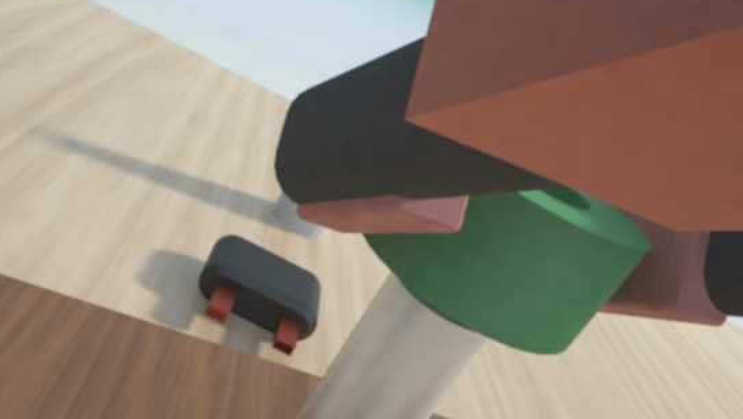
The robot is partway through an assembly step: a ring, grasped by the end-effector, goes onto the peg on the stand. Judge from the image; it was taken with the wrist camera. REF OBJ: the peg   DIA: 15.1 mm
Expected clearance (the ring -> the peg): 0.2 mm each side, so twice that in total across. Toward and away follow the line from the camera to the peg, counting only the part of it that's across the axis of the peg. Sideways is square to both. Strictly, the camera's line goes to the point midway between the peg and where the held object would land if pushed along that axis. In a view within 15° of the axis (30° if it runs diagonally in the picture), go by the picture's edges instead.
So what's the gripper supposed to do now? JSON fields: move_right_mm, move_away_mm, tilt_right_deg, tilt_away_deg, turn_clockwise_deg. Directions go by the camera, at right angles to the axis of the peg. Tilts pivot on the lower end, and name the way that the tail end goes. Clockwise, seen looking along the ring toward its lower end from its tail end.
{"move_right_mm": -0.1, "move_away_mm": 0.2, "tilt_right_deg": 0, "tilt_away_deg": 0, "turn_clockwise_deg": 0}
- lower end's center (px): (461, 274)
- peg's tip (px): (445, 295)
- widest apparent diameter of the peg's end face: 119 px
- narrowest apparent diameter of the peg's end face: 39 px
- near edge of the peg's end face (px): (433, 312)
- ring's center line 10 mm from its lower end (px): (506, 210)
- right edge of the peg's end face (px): (495, 328)
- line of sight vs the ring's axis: 72°
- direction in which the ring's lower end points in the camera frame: [-0.44, 0.80, 0.41]
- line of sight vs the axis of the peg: 70°
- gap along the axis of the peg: 3.6 mm
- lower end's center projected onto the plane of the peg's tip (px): (446, 296)
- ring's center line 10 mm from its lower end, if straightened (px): (505, 209)
